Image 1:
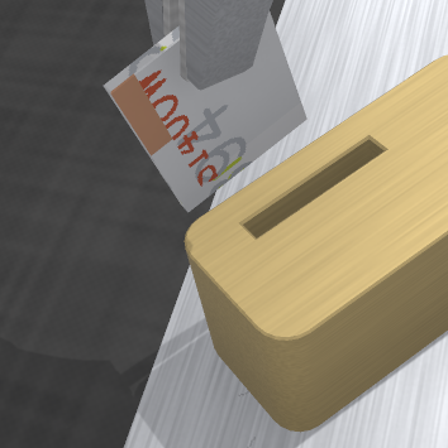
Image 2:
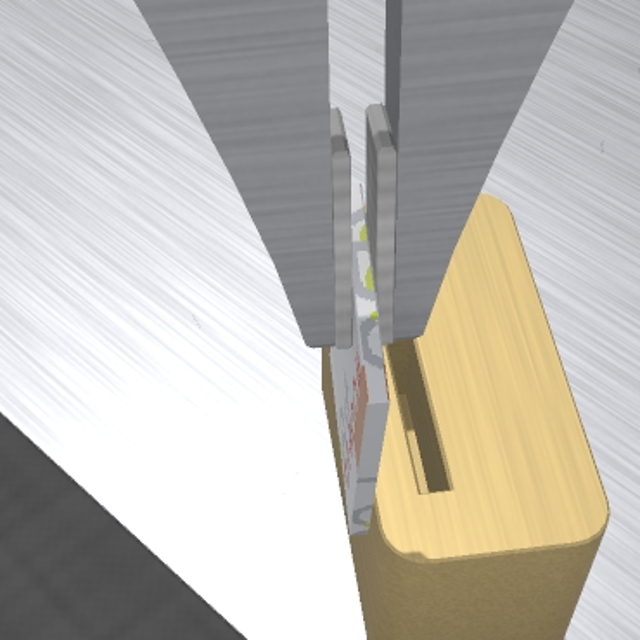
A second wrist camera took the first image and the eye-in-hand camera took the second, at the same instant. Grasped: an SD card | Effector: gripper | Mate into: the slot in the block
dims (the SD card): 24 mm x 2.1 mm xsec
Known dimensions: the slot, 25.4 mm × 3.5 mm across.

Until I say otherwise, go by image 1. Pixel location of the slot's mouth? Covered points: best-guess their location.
(313, 185)
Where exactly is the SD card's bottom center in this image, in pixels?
(244, 162)
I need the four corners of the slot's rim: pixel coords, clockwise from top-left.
(242, 223), (368, 137), (384, 149), (256, 236)
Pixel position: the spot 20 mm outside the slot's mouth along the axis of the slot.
(307, 95)
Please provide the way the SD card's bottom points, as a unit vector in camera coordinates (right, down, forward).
[0.38, 0.46, 0.80]
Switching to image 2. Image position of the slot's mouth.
(416, 406)
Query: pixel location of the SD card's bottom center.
(348, 442)
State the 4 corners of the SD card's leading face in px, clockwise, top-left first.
(329, 355), (346, 354), (367, 534), (349, 536)
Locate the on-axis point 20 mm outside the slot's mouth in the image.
(428, 289)
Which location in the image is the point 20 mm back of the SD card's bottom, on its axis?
(357, 355)
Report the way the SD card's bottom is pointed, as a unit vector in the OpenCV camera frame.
[0.04, 0.36, 0.93]
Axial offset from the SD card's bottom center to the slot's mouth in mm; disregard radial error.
2 mm
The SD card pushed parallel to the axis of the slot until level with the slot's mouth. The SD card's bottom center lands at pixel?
(347, 454)
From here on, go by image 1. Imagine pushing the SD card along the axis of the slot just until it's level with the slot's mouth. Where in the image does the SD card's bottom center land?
(245, 172)
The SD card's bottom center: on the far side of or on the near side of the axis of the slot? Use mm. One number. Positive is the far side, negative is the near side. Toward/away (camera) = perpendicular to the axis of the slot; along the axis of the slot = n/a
+4
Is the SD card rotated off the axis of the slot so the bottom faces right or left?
right
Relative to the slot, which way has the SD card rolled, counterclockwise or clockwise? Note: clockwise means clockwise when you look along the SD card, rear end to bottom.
clockwise
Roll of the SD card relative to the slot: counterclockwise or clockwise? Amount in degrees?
2 degrees clockwise
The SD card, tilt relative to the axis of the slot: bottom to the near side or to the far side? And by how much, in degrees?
6 degrees to the far side
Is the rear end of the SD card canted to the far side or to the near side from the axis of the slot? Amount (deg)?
6 degrees to the near side
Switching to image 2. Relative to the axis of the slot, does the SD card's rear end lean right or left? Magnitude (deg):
2 degrees right
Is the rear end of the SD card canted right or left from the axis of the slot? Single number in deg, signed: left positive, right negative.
-2
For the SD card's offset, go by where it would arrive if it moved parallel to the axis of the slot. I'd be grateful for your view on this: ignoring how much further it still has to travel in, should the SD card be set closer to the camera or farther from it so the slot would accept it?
farther
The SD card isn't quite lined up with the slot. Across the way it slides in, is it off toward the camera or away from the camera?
toward
